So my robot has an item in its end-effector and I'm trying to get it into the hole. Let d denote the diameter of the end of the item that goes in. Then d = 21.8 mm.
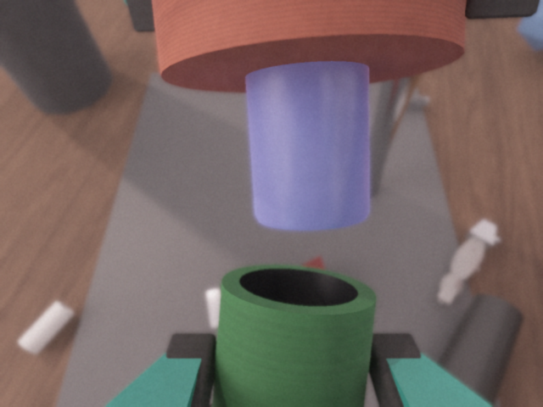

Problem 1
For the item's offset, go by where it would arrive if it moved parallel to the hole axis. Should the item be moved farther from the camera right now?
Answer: No
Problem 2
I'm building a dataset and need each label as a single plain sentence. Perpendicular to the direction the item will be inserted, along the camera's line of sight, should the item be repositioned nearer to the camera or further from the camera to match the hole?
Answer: It should be repositioned nearer to the camera.
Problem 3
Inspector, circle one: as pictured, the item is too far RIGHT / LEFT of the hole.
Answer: Right
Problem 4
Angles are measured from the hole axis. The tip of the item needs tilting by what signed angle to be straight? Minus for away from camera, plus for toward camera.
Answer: +6.5°
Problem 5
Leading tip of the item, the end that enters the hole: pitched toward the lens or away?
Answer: Away
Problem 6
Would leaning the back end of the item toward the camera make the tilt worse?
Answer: Yes
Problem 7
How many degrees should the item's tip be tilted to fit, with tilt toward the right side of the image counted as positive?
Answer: -7.5°
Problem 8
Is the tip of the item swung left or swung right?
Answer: It's swung right.
